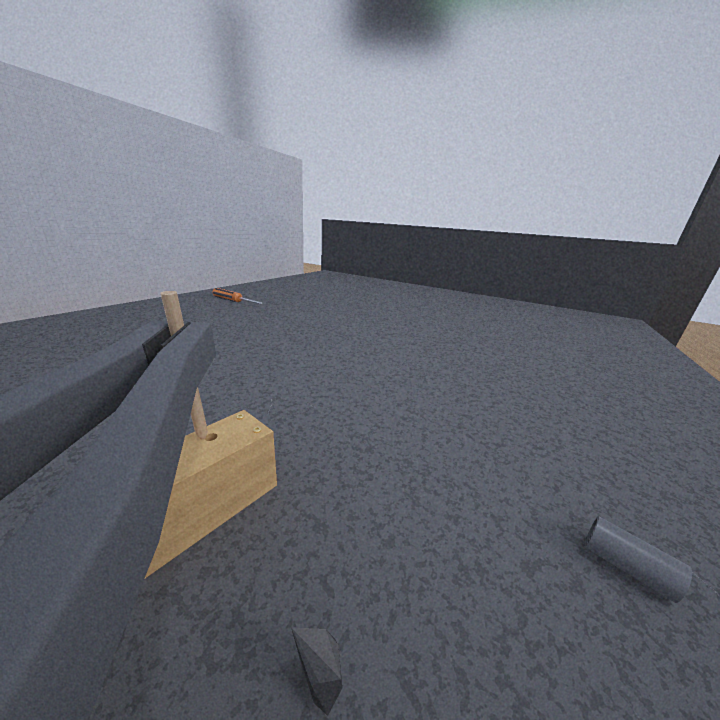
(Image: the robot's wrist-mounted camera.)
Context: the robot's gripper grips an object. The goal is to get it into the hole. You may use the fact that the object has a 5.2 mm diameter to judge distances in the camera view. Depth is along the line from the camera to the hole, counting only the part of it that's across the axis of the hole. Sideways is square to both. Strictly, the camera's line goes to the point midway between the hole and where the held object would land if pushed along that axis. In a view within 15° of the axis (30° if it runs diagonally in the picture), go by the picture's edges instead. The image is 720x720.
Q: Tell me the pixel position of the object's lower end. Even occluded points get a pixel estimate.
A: (202, 437)

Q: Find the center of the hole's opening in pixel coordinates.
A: (211, 437)

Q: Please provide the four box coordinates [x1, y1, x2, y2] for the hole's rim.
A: [204, 433, 217, 441]

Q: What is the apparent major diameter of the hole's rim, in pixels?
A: 14

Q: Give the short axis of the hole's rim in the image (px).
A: 7

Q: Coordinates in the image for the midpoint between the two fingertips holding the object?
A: (184, 338)

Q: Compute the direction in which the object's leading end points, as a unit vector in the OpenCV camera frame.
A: [-0.07, 0.88, 0.47]

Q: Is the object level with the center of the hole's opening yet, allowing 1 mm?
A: yes

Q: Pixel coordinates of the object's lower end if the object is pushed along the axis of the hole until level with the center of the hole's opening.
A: (203, 437)

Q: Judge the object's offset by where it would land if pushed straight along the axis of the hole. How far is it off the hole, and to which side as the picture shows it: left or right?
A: 3 mm to the left

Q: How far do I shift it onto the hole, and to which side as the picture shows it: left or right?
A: 3 mm to the right

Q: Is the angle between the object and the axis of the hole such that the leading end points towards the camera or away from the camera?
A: away

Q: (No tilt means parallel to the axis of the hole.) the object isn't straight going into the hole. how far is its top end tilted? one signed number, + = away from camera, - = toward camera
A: -3°

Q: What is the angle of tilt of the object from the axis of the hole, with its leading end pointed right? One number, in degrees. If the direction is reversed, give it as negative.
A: 1

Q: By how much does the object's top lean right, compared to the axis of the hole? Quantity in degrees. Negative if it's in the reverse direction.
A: -1
